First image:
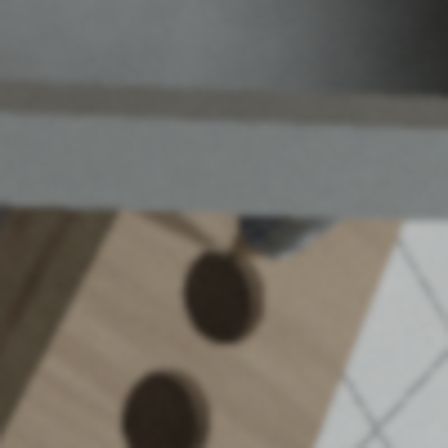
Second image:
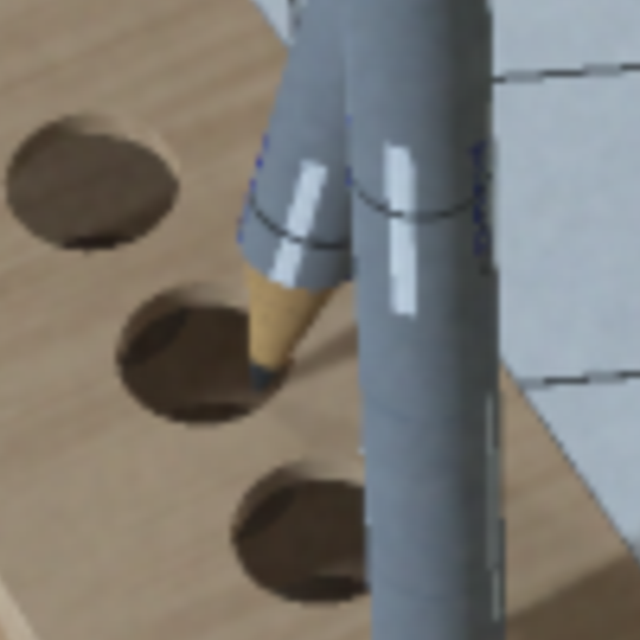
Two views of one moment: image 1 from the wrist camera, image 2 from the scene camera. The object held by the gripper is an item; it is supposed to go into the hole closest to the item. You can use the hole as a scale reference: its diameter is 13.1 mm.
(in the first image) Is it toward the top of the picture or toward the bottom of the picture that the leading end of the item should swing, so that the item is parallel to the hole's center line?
Up

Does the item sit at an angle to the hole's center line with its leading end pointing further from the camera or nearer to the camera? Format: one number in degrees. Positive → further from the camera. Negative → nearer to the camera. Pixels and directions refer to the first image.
15

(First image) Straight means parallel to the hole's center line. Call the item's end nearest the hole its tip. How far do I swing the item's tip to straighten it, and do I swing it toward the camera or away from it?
15°, toward the camera

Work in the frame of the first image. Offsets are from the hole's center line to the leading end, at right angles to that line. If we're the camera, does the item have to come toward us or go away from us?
toward us

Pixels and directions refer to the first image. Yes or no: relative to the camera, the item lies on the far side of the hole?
Yes
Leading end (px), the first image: (231, 255)
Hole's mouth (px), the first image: (224, 295)
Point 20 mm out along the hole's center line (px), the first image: (325, 271)
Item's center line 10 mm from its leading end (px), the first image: (260, 234)
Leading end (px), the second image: (258, 389)
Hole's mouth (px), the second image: (205, 353)
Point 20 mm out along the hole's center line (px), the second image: (193, 188)
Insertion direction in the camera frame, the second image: [-0.06, 0.63, 0.78]
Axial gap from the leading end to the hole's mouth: 0.3 mm
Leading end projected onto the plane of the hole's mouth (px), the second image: (258, 392)
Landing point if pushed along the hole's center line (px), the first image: (230, 256)

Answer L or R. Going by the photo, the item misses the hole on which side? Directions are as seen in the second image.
R

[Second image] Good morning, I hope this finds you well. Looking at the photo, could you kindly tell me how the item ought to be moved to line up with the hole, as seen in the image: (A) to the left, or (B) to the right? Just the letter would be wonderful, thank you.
A
